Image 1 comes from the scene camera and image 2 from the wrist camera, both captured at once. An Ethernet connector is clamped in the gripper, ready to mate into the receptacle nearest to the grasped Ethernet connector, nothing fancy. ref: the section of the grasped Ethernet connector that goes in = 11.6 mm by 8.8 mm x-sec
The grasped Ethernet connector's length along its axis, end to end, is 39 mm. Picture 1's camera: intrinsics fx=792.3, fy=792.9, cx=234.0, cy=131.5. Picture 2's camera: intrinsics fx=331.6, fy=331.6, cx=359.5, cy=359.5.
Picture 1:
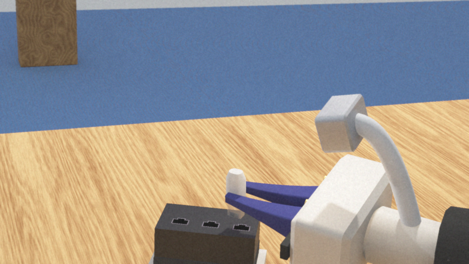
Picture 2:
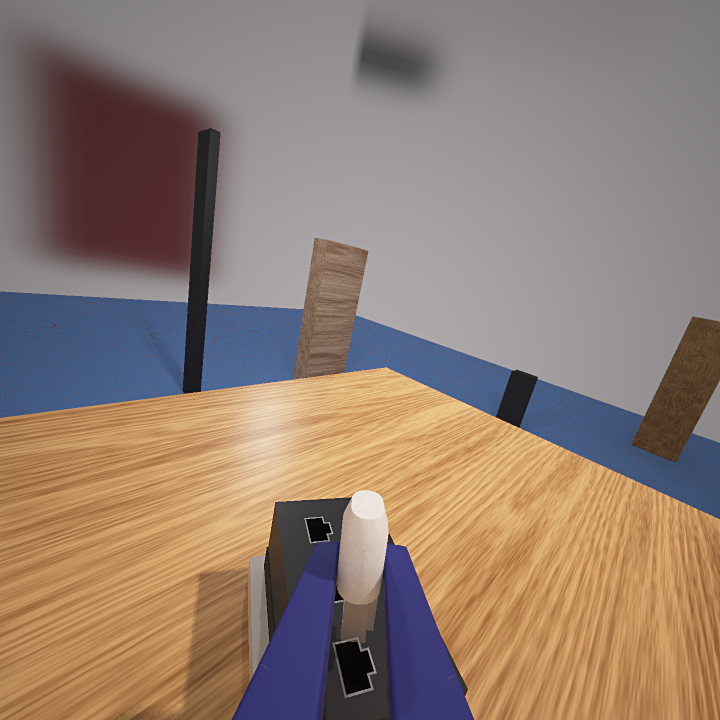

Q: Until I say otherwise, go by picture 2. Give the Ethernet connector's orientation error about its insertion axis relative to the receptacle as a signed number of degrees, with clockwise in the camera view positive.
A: 21°
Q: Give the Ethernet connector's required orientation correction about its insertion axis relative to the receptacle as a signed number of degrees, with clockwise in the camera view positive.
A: -21°
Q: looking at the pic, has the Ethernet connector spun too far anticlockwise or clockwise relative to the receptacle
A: clockwise
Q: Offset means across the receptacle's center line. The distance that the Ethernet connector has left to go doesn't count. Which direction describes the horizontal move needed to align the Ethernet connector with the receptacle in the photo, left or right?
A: Right
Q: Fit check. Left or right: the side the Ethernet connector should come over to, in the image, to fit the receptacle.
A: Right
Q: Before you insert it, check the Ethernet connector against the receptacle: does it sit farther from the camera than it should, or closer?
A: Farther
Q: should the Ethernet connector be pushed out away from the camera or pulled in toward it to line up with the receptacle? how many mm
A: pulled in toward the camera, 3.8 mm
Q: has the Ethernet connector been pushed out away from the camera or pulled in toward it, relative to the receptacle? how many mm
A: pushed out away from the camera, 3.8 mm
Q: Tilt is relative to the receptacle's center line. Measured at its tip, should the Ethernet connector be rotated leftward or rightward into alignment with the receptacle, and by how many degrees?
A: Leftward, 6°
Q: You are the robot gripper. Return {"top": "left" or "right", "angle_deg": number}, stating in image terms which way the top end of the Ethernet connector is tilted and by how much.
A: {"top": "left", "angle_deg": 6}
